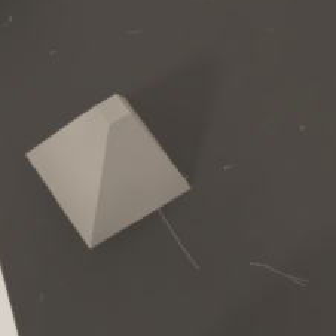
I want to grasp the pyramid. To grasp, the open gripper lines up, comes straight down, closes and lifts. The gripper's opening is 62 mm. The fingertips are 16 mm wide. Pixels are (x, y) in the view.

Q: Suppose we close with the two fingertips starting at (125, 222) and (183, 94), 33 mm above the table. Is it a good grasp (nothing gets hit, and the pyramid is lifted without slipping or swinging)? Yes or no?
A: No
